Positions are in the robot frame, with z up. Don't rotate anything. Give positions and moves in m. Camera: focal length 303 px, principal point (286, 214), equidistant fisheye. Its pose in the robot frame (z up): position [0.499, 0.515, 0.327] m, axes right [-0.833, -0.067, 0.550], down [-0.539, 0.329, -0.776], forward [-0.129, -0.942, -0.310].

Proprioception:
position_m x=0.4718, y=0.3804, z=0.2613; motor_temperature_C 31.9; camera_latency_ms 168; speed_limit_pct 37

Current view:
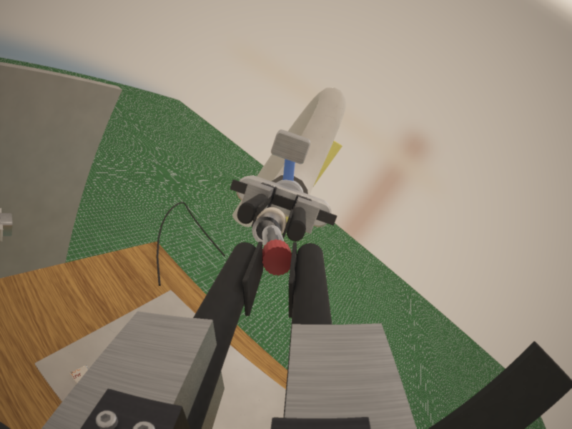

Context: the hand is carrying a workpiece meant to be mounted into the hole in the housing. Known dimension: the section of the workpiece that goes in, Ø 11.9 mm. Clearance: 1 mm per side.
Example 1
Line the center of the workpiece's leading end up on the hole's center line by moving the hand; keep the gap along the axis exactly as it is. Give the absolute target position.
x=0.4754, y=0.3804, z=0.2592
